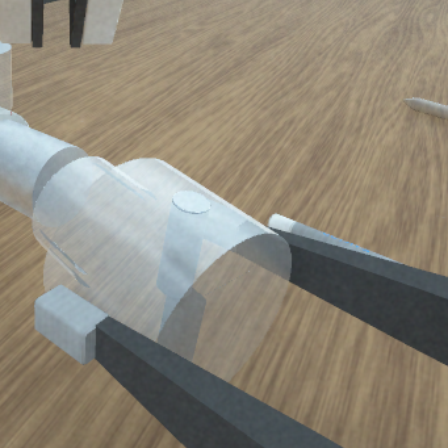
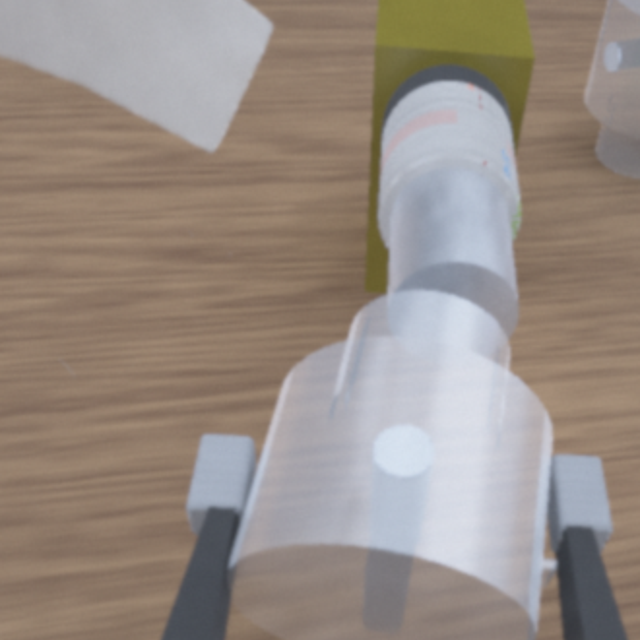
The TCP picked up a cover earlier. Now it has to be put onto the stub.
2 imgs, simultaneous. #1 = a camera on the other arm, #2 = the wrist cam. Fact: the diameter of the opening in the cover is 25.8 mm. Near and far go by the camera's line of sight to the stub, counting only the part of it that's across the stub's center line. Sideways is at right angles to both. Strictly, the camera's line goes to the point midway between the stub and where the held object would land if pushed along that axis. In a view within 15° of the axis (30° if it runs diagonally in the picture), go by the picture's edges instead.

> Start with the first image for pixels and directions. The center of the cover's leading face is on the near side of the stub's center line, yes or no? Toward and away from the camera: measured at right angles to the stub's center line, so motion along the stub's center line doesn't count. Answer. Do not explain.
yes
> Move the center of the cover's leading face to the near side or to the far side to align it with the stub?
far side
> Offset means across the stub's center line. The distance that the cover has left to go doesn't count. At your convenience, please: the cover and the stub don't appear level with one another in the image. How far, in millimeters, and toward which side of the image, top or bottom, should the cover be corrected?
Toward the top, 3 mm
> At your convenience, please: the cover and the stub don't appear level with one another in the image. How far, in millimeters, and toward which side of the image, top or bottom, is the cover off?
Toward the bottom, 3 mm
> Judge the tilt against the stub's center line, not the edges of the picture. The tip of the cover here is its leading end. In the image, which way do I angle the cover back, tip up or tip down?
Tip down
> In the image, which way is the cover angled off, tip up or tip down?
Tip up
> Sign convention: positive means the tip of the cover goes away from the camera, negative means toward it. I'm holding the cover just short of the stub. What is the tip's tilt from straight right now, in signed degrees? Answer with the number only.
2.1
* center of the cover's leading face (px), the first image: [75, 203]
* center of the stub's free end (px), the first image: [63, 187]
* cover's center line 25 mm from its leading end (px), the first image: [134, 252]
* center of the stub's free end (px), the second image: [453, 316]
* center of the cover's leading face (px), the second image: [429, 347]
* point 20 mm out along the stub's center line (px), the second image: [455, 390]
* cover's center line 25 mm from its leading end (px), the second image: [408, 459]
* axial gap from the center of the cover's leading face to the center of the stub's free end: 10 mm
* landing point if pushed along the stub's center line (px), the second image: [429, 314]
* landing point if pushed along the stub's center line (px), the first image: [52, 191]
